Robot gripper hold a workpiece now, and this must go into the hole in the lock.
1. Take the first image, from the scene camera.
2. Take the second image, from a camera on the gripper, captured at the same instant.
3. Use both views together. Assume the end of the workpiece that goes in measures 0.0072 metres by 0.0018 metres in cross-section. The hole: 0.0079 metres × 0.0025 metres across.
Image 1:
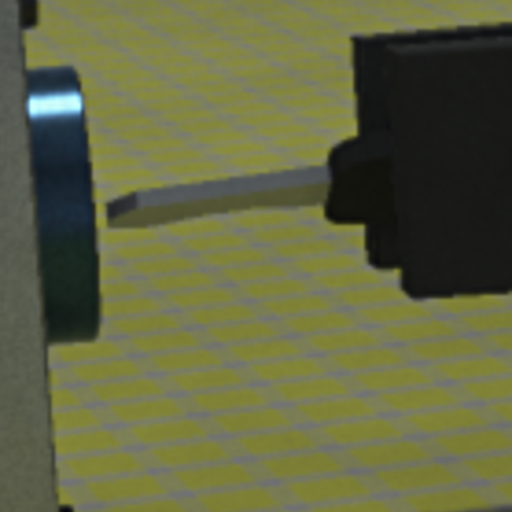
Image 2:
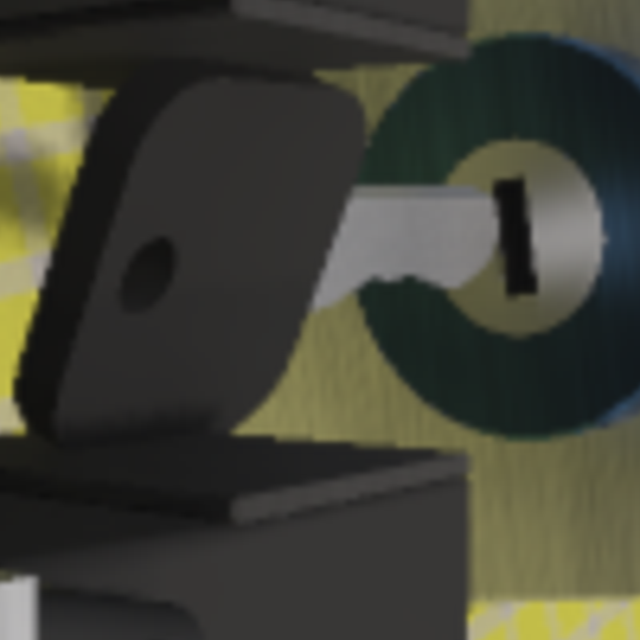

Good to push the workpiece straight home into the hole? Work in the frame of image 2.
Not yet. Tilt the workpiece's rear end 3° away from the camera, pivoting on its leading end. Twist it 32° counterclockwise, as seen from its rear end. Shift the workpiece 1 mm toward the camera. Then slide it straight in.

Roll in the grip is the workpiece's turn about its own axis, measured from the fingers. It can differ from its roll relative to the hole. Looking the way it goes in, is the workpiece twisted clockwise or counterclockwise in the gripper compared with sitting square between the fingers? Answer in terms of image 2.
It's twisted clockwise in the gripper.
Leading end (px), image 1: (106, 215)
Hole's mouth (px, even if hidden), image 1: (86, 203)
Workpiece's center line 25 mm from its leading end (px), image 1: (353, 181)
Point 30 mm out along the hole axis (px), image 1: (385, 177)
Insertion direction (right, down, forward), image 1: [-1.00, 0.08, 0.00]
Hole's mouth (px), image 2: (515, 237)
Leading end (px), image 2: (483, 241)
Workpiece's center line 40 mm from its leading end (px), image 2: (103, 265)
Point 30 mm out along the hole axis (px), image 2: (246, 243)
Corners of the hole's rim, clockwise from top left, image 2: (491, 181), (524, 176), (538, 293), (506, 297)
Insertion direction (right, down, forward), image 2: [0.63, -0.02, 0.77]
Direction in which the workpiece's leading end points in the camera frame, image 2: [0.59, -0.04, 0.81]
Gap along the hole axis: 2 mm
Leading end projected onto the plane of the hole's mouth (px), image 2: (496, 241)
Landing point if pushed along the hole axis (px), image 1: (87, 217)
